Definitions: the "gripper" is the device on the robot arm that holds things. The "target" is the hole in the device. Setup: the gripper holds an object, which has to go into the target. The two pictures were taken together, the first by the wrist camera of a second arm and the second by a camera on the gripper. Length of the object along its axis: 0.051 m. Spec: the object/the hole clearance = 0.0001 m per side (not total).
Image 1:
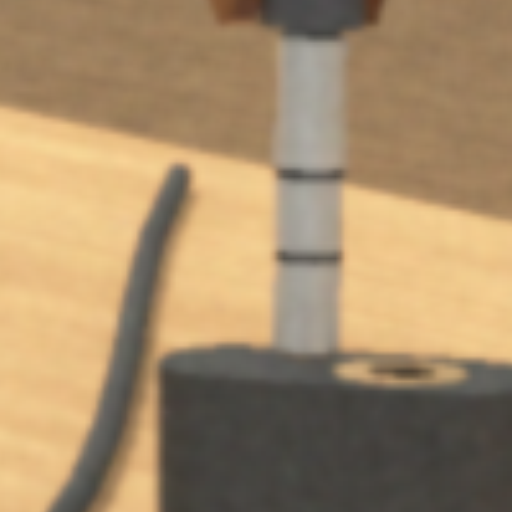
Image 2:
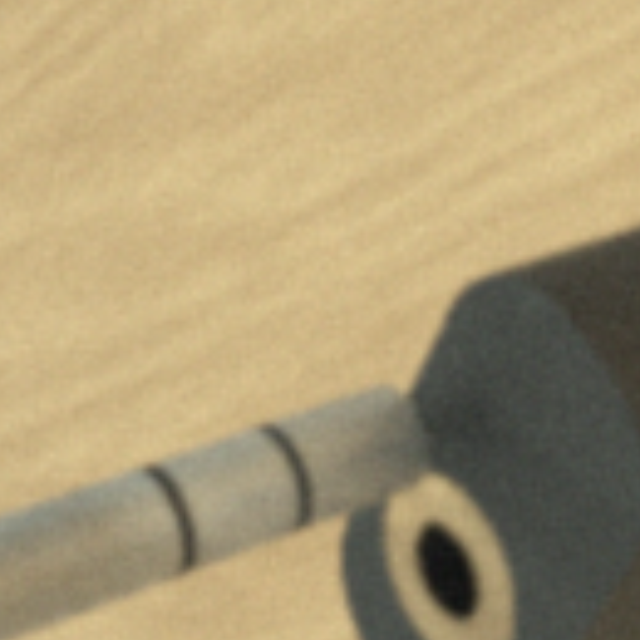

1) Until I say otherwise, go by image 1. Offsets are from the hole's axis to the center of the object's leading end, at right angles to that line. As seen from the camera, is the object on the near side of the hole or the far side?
near
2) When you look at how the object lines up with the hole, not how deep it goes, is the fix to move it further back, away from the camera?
Yes
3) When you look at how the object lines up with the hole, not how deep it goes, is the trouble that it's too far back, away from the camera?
No
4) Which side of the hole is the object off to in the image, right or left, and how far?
Left, 9 mm
